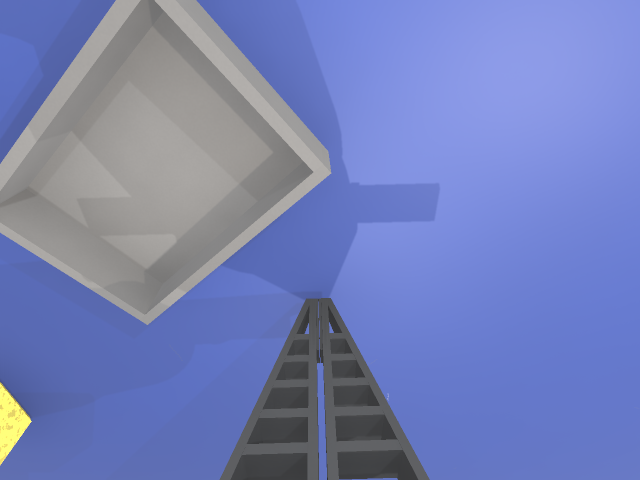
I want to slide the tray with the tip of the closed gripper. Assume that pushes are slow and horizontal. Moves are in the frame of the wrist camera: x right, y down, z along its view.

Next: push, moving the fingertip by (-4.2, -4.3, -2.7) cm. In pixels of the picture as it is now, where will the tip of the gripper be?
(211, 207)

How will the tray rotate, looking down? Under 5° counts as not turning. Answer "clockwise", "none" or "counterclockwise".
none
